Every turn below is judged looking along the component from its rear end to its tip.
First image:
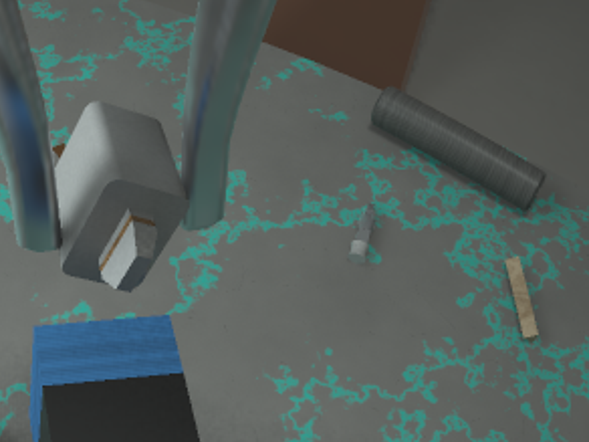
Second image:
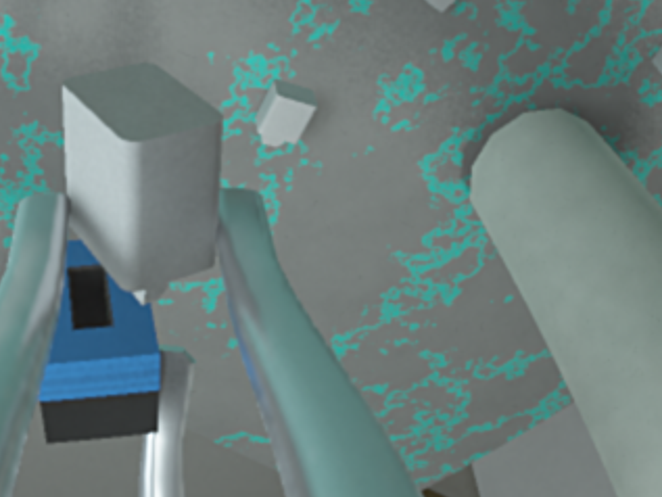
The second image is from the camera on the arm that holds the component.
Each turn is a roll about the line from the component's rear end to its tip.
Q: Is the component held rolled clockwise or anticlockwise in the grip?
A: Anticlockwise

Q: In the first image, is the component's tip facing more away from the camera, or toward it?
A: Toward

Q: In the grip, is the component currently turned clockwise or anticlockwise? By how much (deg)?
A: Anticlockwise, 27°
